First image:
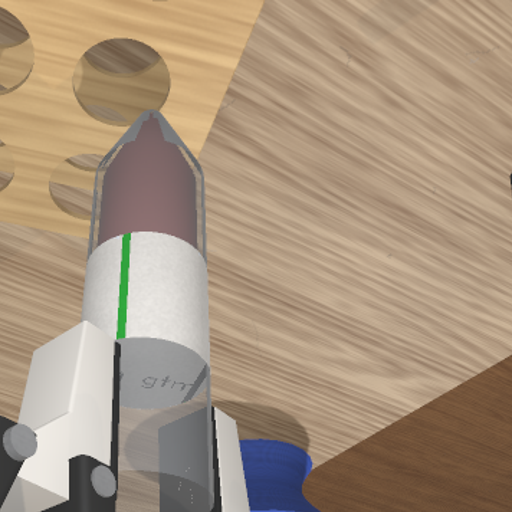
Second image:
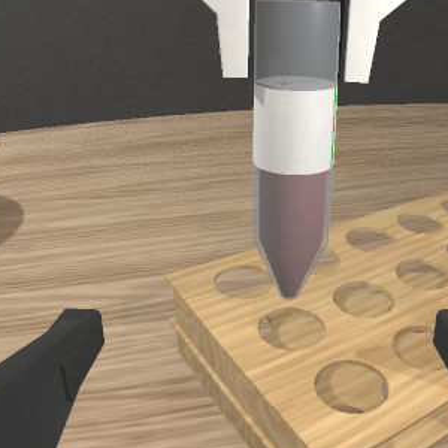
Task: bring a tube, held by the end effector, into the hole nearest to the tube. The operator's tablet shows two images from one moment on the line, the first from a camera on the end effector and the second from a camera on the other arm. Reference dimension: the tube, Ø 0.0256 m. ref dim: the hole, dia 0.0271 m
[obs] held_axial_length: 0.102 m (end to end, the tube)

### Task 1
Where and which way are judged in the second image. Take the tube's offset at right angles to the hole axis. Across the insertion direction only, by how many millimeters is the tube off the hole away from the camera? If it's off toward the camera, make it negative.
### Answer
-9 mm
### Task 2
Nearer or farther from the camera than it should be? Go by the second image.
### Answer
nearer
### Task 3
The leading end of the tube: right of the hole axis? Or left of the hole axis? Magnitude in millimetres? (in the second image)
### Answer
left, 2 mm
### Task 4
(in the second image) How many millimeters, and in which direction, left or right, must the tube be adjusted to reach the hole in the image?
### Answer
2 mm, right
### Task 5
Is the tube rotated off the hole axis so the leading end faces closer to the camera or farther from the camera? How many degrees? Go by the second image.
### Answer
closer, 3°
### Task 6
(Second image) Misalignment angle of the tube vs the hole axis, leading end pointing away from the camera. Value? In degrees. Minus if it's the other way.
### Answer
-3
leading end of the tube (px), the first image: [151, 120]
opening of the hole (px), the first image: [121, 84]
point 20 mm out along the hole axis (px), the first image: [120, 128]
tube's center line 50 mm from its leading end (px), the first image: [146, 270]
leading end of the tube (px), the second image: [288, 295]
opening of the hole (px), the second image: [291, 328]
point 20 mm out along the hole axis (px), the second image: [294, 287]
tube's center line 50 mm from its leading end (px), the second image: [293, 164]
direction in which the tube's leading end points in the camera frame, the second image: [-0.01, 0.90, 0.43]
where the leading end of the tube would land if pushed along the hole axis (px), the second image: [286, 342]
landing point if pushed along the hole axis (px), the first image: [150, 71]
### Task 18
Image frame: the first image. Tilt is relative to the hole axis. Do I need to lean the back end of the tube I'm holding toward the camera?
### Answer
Yes.
